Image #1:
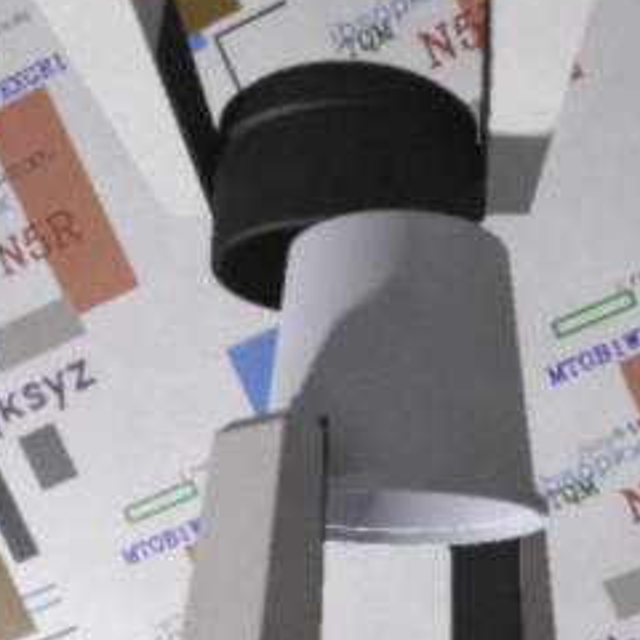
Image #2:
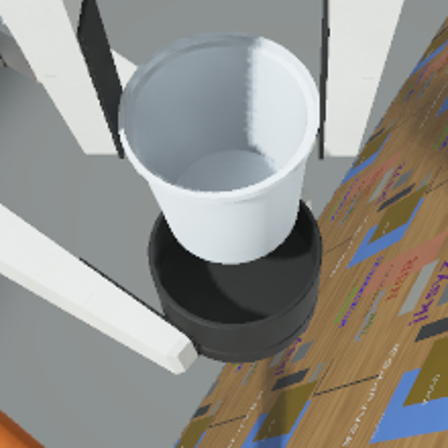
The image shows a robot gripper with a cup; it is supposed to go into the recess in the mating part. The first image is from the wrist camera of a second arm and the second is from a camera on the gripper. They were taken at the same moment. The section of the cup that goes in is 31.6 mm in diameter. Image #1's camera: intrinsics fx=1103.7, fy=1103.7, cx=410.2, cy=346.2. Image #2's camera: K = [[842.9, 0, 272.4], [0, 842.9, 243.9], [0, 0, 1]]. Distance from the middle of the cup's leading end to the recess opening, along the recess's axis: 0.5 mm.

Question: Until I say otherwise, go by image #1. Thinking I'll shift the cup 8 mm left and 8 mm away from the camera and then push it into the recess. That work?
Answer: Yes. It's already straight, so go ahead.
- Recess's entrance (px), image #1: (346, 276)
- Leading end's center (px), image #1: (399, 259)
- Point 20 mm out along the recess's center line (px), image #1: (344, 403)
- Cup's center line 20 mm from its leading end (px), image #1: (397, 391)
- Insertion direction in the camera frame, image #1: [0.00, -0.95, 0.31]
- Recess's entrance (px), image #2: (235, 247)
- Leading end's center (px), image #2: (232, 204)
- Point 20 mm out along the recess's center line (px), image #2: (230, 205)
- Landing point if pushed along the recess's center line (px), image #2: (232, 205)
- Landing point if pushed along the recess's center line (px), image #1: (399, 256)

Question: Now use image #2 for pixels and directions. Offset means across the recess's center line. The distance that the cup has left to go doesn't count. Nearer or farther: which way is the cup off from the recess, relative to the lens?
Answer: Farther

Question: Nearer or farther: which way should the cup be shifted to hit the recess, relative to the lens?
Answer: Nearer
